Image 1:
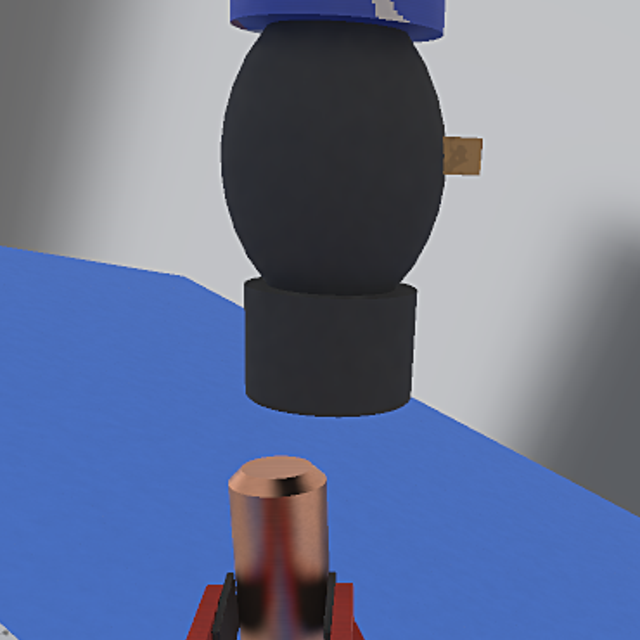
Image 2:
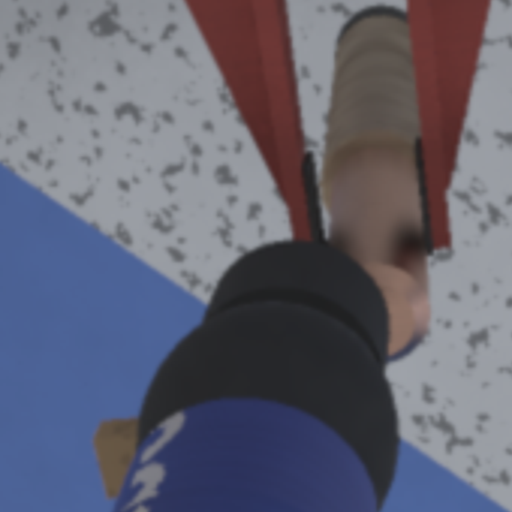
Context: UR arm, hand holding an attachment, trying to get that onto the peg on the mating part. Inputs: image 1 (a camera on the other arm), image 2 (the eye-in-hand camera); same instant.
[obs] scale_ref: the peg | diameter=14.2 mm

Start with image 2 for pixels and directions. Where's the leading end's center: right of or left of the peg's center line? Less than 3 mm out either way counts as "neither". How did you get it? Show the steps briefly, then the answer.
Leading end at (299, 324), peg at (375, 321)
Gap along the axis ≈ 12.0 mm
Pushed straight on, it lands at (304, 285)
Its miss has a component of 72.9 px left
Scale that way ≈ 7.89 px/mm
Offset = 72.9 / 7.89 = 9.2 mm
=> Left

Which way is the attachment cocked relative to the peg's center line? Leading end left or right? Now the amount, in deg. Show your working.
Leading end at (299, 324)
30 mm back along its center line: (267, 446)
If it were straight, that would be at (284, 446)
The difference has a component of 16.7 px left
At about 9.79 px/mm, that's 16.7 / 9.79 = 1.7 mm
Its rear end leans asin(1.7 / 30) = 3° that way, so its leading end points right
=> Right, 3 degrees

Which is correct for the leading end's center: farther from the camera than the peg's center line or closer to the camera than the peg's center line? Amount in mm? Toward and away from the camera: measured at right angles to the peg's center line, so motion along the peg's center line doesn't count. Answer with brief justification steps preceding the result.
Image 2: leading end at (299, 324), peg at (375, 321)
Image 1: leading end at (328, 395), peg at (276, 466)
Let g be the gap along the axis, d the offset away from image 2's camera, and s the offset to the right in image 2
s ≈ -9.2 mm
In image 2 it looks 0.6 mm out along the axis: 0.41 g + 0.91 d + 0.05 s = 0.6
In image 1 it looks 9.2 mm out along the axis: 0.95 g + 0.3 d + 0.1 s = 9.2
Solving: g = 12.0 mm, d = -4.2 mm
=> Closer, 4.2 mm

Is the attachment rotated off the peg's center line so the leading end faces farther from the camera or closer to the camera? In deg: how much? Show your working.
If it were straight, the attachment would be seen about 25° from end-on
It's seen about 25° from end-on
Its rear end leans 25 - 25 = 0°
=> 0 degrees
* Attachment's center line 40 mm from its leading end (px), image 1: (337, 56)
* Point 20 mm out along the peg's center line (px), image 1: (268, 327)
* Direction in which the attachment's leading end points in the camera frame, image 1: [-0.05, 0.92, 0.38]
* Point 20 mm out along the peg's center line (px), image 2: (373, 392)
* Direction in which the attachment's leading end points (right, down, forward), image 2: [0.06, -0.50, 0.86]
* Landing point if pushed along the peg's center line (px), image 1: (331, 480)

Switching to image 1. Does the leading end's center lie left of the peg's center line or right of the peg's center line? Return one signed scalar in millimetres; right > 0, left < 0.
7.6
